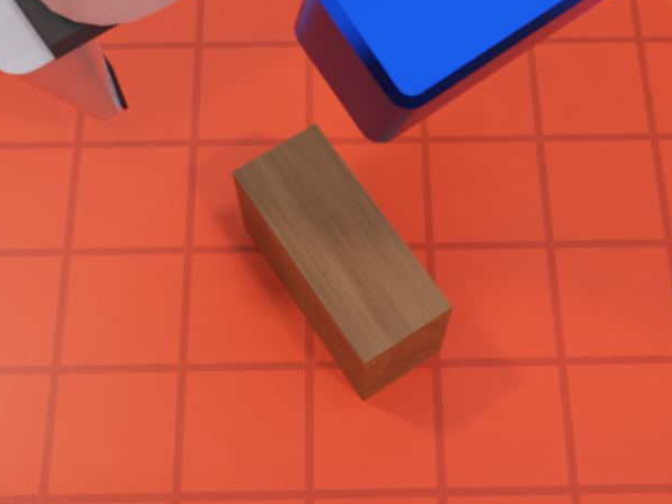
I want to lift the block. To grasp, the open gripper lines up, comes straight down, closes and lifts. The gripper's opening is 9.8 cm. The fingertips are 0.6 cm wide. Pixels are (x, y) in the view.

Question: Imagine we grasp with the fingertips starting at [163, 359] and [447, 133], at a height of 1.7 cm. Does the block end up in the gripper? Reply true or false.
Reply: true
